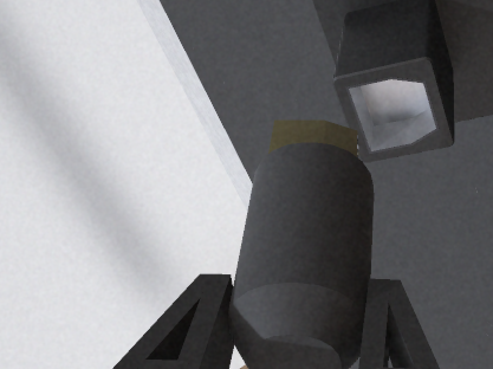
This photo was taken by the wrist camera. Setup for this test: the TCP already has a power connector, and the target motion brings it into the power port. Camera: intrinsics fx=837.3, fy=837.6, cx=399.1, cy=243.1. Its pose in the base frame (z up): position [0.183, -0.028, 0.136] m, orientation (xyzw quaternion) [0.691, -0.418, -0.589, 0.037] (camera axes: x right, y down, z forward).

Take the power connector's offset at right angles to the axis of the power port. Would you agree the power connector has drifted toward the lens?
Yes
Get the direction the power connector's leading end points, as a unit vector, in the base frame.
[-0.20, 0.77, -0.61]
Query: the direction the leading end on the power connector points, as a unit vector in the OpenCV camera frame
[0.01, -0.72, 0.69]
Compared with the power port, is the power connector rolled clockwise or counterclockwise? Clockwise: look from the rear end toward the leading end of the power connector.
clockwise
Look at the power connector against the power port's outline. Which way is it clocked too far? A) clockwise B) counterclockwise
A
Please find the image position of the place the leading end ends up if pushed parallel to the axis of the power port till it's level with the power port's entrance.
(331,90)
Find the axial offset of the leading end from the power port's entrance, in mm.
21.3 mm
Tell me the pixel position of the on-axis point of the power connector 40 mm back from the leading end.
(298,330)
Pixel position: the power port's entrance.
(394,113)
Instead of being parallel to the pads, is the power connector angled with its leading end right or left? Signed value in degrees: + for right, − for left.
-2
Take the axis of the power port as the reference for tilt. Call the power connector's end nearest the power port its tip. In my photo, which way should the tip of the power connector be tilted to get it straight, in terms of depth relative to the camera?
Away from the camera
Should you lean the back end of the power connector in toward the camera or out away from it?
toward
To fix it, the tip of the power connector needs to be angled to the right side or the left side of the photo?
It needs to be angled to the right side.
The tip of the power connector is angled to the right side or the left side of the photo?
It is angled to the left side.
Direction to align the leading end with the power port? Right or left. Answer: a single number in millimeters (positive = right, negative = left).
13.2
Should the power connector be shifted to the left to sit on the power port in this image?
No
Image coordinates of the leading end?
(318,153)
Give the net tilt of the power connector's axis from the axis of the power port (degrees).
5°
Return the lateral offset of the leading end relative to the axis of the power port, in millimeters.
13.5 mm
